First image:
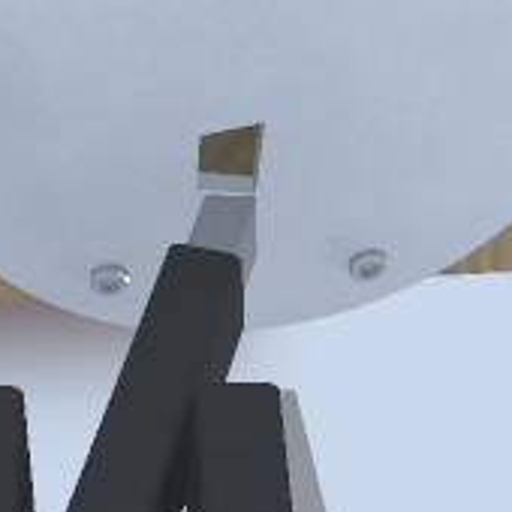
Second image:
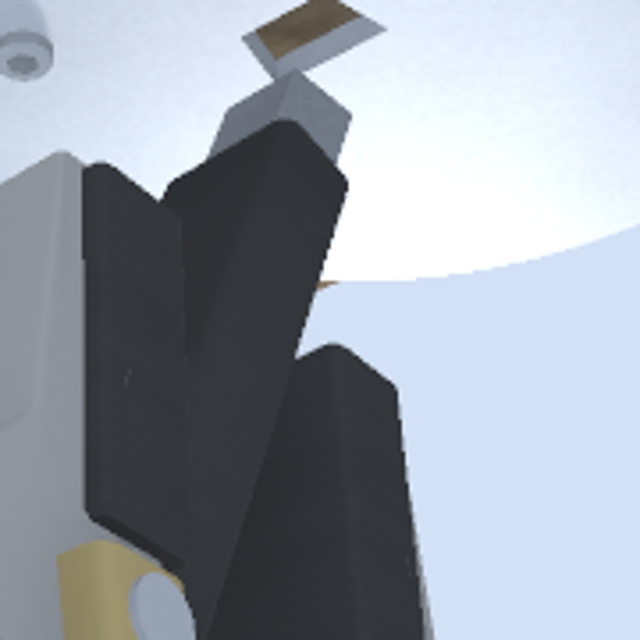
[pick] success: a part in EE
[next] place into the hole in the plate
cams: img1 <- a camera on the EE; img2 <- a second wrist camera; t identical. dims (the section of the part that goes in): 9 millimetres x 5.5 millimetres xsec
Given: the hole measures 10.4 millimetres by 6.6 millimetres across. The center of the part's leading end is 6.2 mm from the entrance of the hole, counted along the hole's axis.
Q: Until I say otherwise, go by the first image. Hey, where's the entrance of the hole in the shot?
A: [229, 161]
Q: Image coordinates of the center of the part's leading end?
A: [232, 219]
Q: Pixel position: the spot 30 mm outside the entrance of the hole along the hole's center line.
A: [267, 389]
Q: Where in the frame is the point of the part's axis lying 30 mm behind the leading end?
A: [147, 455]
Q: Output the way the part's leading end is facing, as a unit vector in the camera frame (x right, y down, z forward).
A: [0.31, -0.84, 0.45]
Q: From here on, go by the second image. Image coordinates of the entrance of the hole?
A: [307, 37]
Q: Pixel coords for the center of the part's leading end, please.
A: [285, 112]
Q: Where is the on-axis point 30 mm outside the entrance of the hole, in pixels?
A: [334, 376]
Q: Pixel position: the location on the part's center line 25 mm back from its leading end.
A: [201, 330]
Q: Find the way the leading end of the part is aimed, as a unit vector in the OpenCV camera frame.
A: [0.27, -0.68, 0.69]
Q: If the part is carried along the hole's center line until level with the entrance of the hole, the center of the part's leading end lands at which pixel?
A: [280, 48]
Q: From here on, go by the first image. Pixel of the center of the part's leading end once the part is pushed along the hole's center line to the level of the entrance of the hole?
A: [225, 177]
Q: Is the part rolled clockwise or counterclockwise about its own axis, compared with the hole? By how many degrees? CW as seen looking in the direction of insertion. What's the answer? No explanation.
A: counterclockwise, 6 degrees
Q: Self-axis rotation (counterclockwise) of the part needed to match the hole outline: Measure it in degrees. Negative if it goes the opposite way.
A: -6
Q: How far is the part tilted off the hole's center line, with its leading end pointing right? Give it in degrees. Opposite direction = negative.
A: 23
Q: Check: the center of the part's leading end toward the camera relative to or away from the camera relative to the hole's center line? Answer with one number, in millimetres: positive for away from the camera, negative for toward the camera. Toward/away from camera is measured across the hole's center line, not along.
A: 2.2
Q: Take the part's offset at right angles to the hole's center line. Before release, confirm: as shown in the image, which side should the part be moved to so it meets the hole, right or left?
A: Right
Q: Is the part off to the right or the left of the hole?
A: It's off to the left.
